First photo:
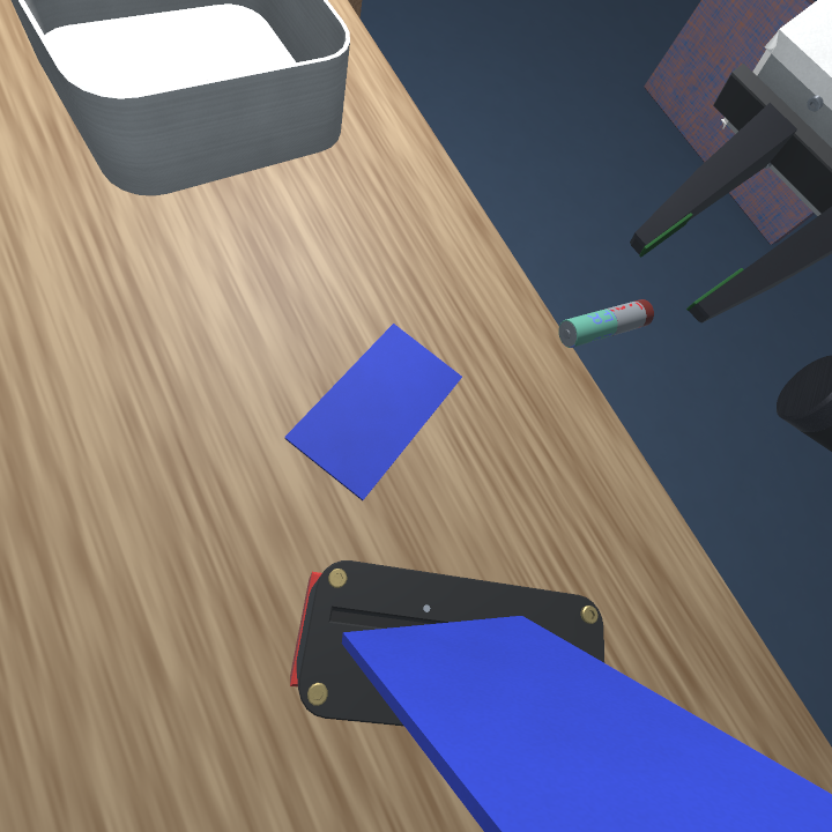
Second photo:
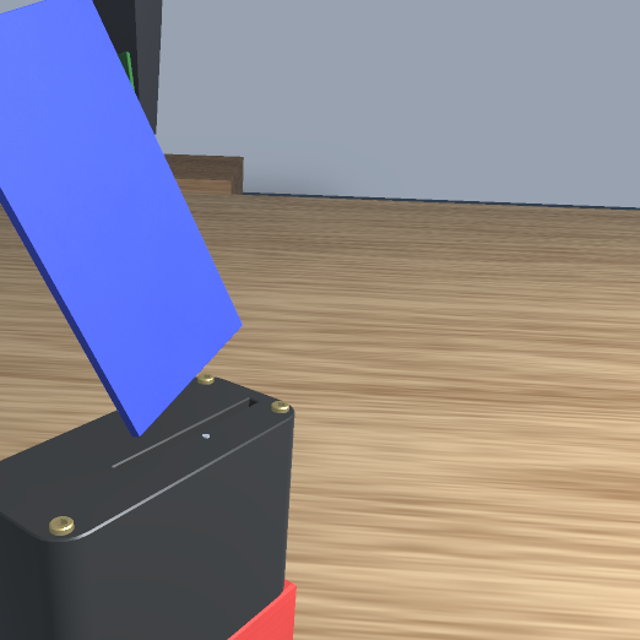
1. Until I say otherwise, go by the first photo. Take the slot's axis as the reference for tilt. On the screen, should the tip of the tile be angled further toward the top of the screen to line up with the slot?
No

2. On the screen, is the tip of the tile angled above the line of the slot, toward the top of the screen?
Yes

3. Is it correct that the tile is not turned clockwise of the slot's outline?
Yes

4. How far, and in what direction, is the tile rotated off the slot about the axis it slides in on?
9 degrees counterclockwise

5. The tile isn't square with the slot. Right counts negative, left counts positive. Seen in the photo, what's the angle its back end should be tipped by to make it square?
14°

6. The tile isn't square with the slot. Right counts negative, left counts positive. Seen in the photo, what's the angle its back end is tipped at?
-14°

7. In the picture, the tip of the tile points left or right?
left
